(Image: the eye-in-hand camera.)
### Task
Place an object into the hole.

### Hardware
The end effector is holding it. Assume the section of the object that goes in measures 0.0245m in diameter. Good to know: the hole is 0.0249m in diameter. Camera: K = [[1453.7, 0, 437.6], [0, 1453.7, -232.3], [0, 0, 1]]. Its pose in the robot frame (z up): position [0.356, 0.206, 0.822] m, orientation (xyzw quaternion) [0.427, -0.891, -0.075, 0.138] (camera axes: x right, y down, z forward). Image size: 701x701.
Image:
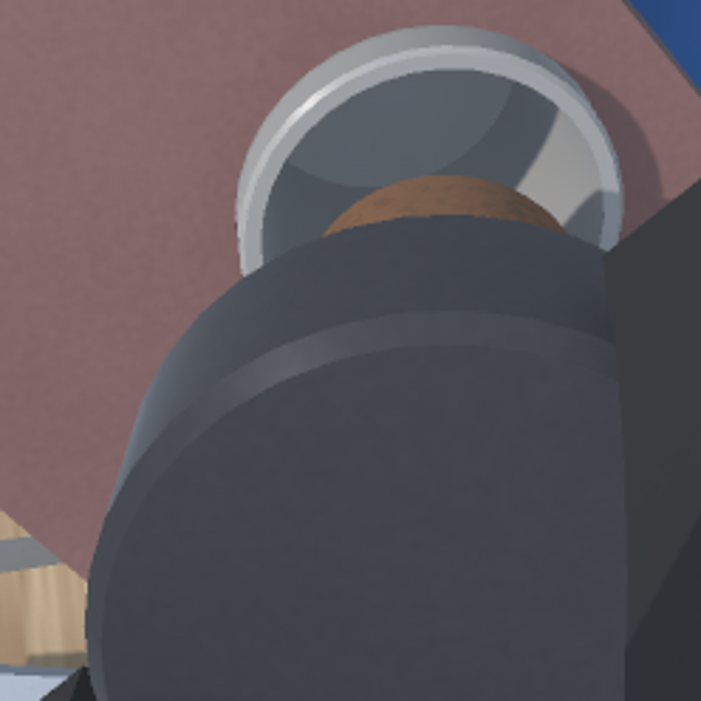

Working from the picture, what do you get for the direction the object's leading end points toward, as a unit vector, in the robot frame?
[-0.15, -0.12, -0.98]

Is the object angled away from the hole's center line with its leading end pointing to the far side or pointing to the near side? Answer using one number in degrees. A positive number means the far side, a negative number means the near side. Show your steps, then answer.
Leading end at (446, 309)
20 mm back along its center line: (448, 532)
If it were straight, that would be at (518, 542)
The difference has a component of 28.9 px to the near side
At about 15.54 px/mm, that's 28.9 / 15.54 = 1.9 mm
Its tail end leans asin(1.9 / 20) = 5° that way, so its leading end points to the far side
Answer: 5

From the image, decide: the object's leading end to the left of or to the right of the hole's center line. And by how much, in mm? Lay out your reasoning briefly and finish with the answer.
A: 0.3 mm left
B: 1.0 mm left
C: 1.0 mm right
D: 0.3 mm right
Leading end at (446, 309), hole at (436, 228)
Gap along the axis ≈ 9.3 mm
Pushed straight in, it lands at (421, 230)
Its miss has a component of 14.5 px left
Scale that way ≈ 14.13 px/mm
Offset = 14.5 / 14.13 = 1.0 mm
Answer: B

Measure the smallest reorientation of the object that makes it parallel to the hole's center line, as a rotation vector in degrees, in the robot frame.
[7, -8, 0]

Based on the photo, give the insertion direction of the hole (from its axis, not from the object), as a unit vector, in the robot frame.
[0.00, 0.00, -1.00]

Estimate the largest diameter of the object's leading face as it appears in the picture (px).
293

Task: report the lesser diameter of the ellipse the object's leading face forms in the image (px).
262

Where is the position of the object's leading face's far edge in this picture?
(483, 434)

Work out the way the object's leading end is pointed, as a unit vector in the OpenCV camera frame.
[0.00, -0.21, 0.98]

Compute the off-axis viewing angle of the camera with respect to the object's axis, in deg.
33

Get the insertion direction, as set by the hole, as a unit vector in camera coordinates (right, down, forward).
[-0.18, -0.25, 0.95]
